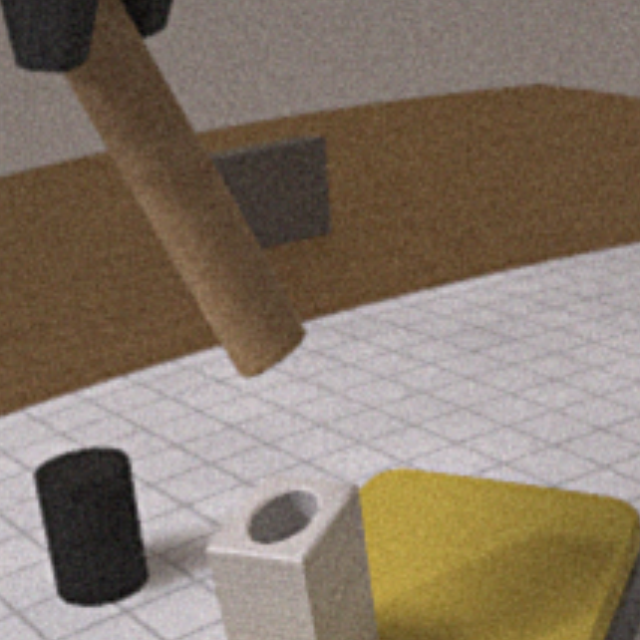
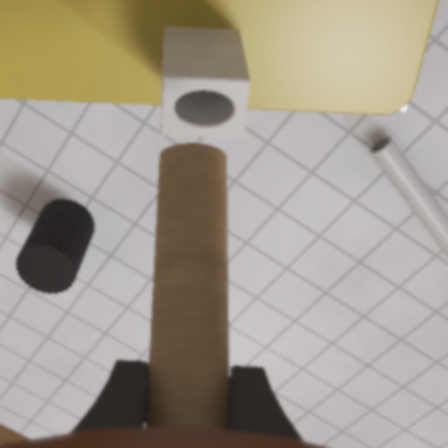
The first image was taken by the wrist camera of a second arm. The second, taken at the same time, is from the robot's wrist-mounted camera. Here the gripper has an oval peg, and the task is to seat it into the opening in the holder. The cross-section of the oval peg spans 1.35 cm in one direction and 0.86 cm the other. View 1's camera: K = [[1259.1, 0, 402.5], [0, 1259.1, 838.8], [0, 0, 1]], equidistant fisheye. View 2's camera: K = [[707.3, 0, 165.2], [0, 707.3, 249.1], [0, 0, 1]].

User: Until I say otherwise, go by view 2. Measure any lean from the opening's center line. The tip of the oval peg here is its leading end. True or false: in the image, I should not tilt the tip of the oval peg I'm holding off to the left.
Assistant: False
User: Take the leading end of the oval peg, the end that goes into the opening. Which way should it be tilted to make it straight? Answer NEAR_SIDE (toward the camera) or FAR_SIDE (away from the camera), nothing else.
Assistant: FAR_SIDE
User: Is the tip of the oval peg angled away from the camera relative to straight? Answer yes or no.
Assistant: no
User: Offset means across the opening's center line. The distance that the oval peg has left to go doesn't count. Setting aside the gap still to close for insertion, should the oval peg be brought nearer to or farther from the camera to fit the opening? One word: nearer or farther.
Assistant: farther
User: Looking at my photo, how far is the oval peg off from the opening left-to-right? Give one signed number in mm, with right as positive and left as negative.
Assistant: -2.9 mm
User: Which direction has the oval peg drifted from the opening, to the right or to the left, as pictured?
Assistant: It has drifted to the left.
